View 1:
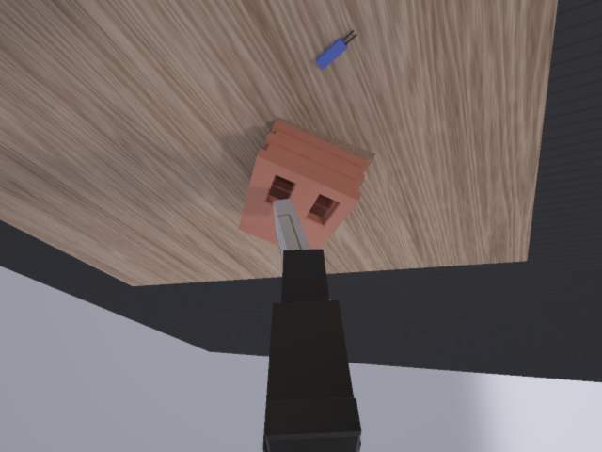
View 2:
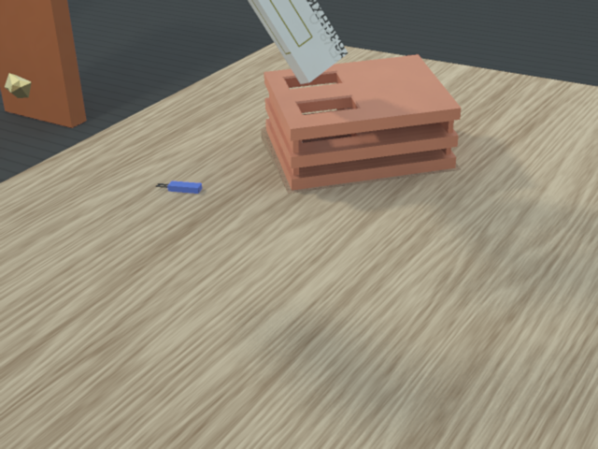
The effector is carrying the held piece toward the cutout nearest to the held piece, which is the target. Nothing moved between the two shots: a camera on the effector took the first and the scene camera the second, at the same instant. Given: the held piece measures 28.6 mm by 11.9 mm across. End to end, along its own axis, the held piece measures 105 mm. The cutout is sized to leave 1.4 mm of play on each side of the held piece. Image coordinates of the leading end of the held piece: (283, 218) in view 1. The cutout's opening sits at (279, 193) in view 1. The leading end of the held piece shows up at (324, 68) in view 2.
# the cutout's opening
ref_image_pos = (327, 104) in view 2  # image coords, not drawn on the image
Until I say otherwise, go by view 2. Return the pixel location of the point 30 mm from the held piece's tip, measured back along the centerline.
(295, 21)

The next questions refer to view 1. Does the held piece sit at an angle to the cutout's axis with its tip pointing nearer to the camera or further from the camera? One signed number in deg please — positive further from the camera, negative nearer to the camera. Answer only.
29

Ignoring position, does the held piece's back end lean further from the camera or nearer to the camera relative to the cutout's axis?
Nearer

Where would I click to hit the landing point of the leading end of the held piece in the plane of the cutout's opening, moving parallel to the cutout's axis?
(291, 198)

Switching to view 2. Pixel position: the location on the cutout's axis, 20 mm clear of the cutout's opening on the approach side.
(327, 71)

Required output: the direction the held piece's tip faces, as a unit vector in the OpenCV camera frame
[0.53, 0.80, 0.29]

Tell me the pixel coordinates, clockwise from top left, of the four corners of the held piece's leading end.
(300, 84), (338, 55), (348, 53), (309, 82)

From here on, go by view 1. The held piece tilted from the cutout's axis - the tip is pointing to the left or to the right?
Left

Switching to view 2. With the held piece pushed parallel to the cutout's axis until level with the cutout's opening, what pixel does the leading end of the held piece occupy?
(324, 97)

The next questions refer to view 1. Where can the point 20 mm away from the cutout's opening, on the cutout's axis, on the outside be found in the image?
(269, 215)

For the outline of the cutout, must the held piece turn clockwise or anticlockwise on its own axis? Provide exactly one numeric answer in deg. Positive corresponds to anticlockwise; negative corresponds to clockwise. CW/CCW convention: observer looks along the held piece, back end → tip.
-20

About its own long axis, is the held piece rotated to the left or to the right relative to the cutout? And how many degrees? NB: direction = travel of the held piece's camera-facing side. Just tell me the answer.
Left, 20 deg

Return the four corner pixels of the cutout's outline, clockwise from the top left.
(274, 175), (295, 184), (283, 209), (265, 201)

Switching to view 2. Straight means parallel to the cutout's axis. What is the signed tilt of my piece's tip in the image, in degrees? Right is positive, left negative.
32°

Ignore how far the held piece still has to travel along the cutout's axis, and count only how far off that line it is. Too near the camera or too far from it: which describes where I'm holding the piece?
Too far from it.
